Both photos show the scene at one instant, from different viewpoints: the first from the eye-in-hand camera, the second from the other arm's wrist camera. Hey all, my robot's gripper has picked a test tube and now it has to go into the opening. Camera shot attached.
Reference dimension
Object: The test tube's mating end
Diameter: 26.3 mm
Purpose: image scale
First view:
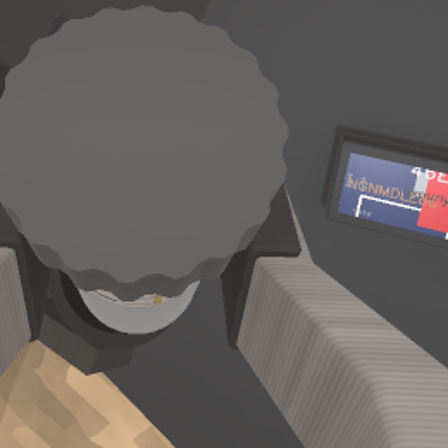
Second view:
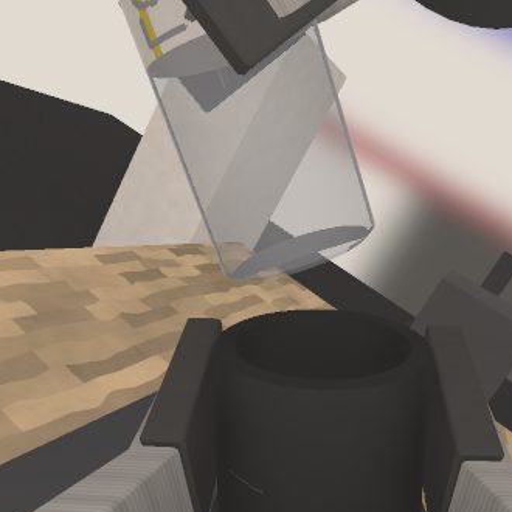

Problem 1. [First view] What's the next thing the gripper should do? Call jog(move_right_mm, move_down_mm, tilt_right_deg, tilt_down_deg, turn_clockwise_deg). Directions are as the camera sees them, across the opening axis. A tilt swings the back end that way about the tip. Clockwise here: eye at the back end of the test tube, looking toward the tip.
jog(-5.0, 2.2, -3, 19, 0)
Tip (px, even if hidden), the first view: (136, 264)
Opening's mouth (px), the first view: (118, 266)
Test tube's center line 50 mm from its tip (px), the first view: (137, 178)
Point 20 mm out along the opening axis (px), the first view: (111, 279)
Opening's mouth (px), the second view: (322, 340)
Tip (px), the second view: (300, 250)
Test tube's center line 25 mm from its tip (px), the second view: (250, 101)
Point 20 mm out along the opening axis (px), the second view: (324, 219)
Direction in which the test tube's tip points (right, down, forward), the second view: [0.31, 0.92, 0.23]
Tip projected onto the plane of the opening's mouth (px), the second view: (299, 332)
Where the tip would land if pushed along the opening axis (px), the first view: (139, 256)

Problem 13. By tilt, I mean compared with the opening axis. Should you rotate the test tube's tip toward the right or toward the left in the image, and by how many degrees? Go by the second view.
Toward the left, 19°

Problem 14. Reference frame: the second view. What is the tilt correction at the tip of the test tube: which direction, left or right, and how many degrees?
Left, 19°

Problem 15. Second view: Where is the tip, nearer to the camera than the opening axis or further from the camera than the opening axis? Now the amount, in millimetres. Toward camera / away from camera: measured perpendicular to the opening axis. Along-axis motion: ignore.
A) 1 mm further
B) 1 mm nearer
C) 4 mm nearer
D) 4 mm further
D
